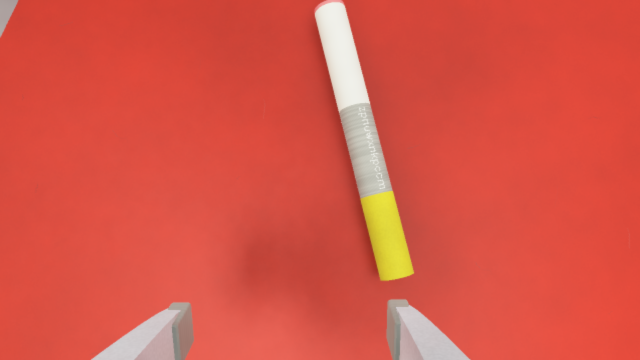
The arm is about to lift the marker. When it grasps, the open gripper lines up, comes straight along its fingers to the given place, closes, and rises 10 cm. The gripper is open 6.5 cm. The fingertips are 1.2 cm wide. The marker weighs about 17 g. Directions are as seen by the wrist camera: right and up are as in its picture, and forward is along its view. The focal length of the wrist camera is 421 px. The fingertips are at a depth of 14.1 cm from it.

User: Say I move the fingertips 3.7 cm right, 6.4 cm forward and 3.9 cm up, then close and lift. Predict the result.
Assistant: It's held firmly, and lifts cleanly.

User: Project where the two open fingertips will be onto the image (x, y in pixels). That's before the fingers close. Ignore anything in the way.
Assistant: [308, 196] and [441, 195]

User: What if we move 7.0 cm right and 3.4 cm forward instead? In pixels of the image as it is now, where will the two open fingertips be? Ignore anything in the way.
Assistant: [385, 294] and [540, 292]

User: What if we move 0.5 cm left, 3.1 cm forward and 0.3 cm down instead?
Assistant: [204, 303] and [362, 301]

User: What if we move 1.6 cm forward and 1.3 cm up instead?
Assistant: [205, 272] and [379, 270]

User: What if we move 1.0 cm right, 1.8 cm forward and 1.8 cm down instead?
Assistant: [234, 353] and [406, 350]
